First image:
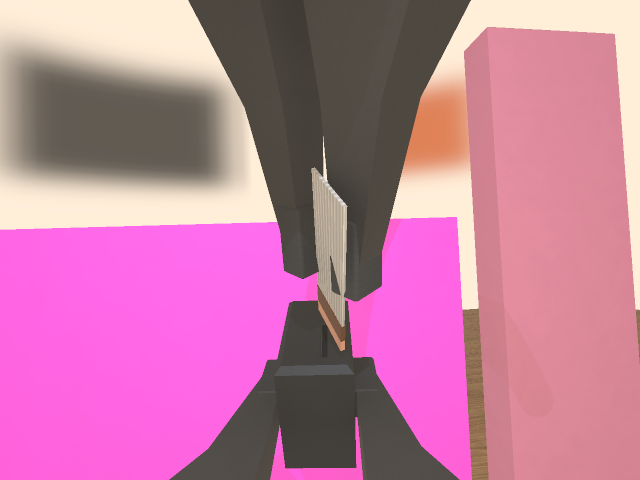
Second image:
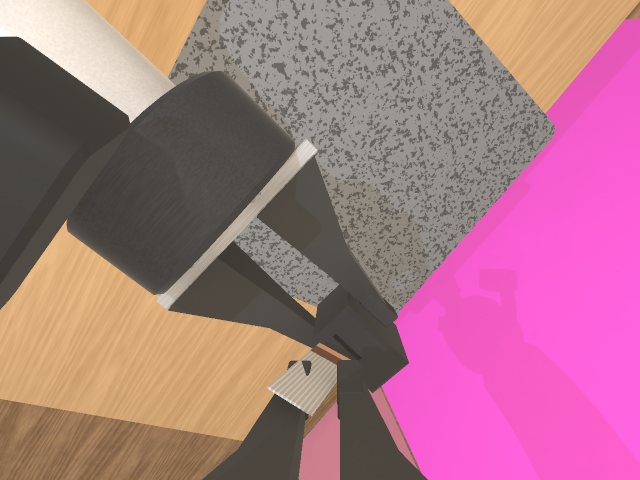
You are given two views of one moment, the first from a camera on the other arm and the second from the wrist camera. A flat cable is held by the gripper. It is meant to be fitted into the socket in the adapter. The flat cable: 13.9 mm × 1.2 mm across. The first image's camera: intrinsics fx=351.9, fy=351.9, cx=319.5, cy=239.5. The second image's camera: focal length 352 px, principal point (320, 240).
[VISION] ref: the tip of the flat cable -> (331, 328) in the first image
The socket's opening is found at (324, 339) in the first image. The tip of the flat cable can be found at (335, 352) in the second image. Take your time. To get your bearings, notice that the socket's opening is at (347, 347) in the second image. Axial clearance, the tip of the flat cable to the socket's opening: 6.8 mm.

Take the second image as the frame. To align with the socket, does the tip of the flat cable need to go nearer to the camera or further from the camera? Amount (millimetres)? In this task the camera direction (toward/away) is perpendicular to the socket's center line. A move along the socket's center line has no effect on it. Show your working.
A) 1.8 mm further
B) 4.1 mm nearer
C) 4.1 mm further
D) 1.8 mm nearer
The second image: tip at (335, 352), socket at (347, 347)
The first image: tip at (331, 328), socket at (324, 339)
Let g be the gap along the axis, d the offset away from the second image's camera, and s the offset to the right in the second image
s ≈ -4.7 mm
In the second image it looks 1.7 mm out along the axis: 0.5 g + 0.87 d + 0.03 s = 1.7
In the first image it looks 2.6 mm out along the axis: 0.8 g + 0.41 d + 0.44 s = 2.6
Solving: g = 6.7 mm, d = -1.8 mm
Answer: A
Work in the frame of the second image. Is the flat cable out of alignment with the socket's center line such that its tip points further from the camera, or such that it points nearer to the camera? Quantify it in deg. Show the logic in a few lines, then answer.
Tip at (335, 352)
30 mm back along its center line: (307, 381)
If it were straight, that would be at (334, 407)
The difference has a component of 20.8 px nearer to the camera
At about 2.97 px/mm, that's 20.8 / 2.97 = 7.0 mm
Its tail end leans asin(7.0 / 30) = 13° that way, so its tip points further from the camera
Answer: 13° further
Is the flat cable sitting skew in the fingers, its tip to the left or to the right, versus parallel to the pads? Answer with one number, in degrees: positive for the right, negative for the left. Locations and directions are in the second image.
15
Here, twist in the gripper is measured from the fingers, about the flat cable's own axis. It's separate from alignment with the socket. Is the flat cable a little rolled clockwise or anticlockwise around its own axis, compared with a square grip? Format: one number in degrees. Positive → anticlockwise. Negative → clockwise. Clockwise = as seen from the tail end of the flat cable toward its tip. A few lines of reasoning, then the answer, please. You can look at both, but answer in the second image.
Across its tip, its midline runs from (319, 344) to (351, 361)
Square in the fingers, that would run from (317, 351) to (353, 354)
So it's rolled about 25° clockwise
Answer: -25
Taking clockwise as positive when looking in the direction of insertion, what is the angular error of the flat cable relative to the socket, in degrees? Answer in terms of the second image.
-24°
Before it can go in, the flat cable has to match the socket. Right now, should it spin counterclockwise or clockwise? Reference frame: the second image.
clockwise
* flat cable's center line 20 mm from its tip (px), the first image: (329, 276)
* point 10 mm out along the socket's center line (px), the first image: (322, 308)
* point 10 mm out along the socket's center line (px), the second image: (347, 361)
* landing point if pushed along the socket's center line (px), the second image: (335, 343)
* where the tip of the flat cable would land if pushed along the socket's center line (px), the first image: (332, 349)
